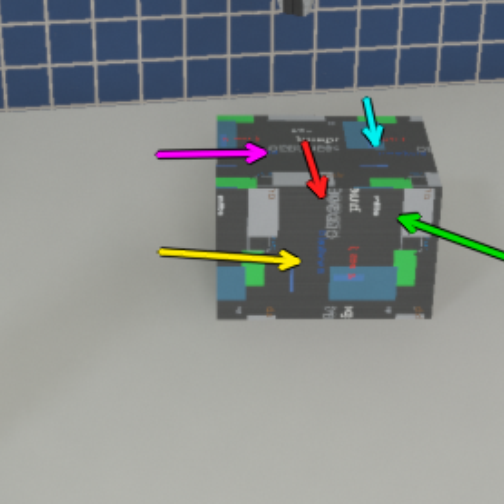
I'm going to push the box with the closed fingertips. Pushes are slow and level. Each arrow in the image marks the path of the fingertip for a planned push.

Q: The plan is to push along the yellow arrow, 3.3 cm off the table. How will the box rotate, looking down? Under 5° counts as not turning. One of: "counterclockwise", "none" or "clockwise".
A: counterclockwise
